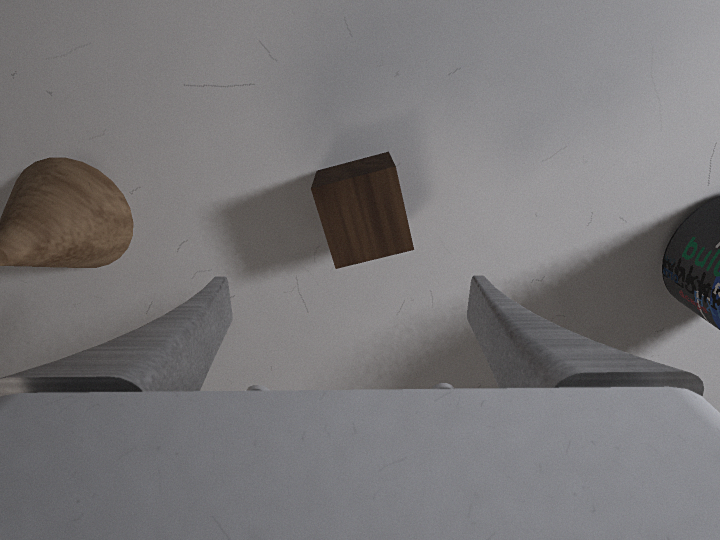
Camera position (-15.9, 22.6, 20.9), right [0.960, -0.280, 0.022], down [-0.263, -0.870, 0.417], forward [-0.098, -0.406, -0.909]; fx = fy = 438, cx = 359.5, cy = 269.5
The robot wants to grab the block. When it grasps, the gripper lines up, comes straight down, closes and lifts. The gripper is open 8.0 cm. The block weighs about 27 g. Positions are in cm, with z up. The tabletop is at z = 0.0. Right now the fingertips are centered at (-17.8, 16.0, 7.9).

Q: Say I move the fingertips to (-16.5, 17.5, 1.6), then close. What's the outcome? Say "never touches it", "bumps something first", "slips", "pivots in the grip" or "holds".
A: holds

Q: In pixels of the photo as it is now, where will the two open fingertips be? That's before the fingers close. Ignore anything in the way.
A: (279, 194) and (457, 194)

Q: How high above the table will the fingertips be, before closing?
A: 1.6 cm

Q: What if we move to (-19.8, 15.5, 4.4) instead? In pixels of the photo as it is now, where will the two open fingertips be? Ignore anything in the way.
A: (212, 278) and (404, 278)

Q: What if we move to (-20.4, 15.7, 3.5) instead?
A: (203, 270) and (387, 270)

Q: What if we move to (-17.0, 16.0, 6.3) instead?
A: (261, 271) and (479, 270)
